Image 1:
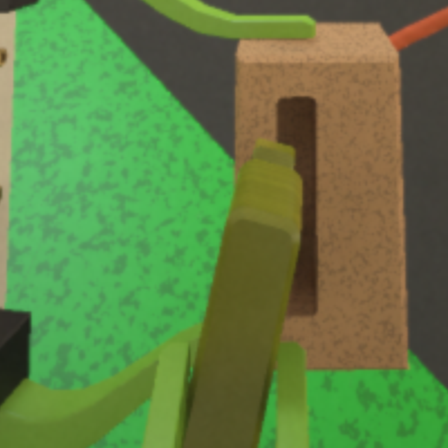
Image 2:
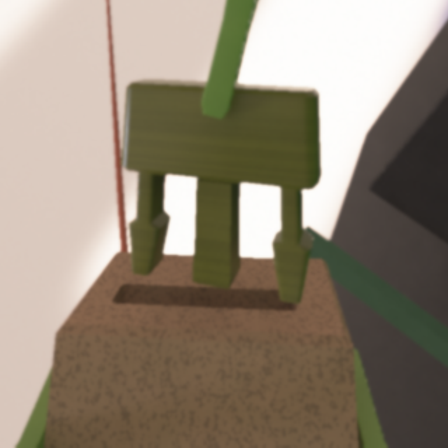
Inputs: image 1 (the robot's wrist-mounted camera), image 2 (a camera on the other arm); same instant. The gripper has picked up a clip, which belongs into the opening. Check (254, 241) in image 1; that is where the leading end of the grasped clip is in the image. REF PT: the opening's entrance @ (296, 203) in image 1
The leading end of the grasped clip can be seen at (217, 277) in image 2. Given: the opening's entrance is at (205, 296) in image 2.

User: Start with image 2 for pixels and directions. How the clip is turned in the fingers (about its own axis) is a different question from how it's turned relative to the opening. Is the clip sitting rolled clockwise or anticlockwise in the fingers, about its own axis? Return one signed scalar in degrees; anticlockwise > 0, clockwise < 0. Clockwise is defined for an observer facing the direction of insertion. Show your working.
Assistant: Across its leading end, its midline runs from (139, 263) to (303, 292)
Square in the fingers, that would run from (132, 274) to (303, 280)
So it's rolled about 13° clockwise
So: -13
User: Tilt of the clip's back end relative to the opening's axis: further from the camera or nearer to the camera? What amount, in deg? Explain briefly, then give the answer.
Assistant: If it were straight, the clip would be seen about 67° from end-on
It's seen about 64° from end-on
Its back end leans 67 - 64 = 3° nearer to the camera, so its leading end points further from the camera
So: Nearer, 3 deg
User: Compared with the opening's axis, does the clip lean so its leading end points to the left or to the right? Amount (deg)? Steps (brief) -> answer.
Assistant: Leading end at (217, 277)
20 mm back along its center line: (219, 165)
If it were straight, that would be at (219, 163)
The difference has a component of 0.5 px to the left
At about 4.89 px/mm, that's 0.5 / 4.89 = 0.1 mm
Its back end leans asin(0.1 / 20) = 0° that way
So: 0 deg
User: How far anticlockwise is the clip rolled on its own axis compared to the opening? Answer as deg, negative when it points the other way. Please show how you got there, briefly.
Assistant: Across its leading end, its midline runs from (139, 263) to (303, 292)
Matched to the opening, that would run from (132, 274) to (303, 280)
So it's rolled about 13° clockwise
So: -13
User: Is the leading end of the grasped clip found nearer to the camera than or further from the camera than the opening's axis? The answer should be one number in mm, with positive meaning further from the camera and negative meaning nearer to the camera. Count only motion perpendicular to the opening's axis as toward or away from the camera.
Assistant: -8.0
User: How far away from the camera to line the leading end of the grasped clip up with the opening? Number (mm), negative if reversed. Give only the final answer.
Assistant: 8.0
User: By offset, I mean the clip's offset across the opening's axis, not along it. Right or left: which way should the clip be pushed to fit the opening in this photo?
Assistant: It should be pushed to the left.
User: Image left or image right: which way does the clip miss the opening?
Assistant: Image right
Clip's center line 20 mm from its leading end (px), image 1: (242, 312)
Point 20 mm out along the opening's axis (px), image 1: (299, 263)
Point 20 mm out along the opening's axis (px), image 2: (208, 189)
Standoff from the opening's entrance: 6.8 mm
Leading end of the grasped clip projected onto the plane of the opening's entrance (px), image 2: (216, 319)
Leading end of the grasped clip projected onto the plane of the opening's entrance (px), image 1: (255, 222)
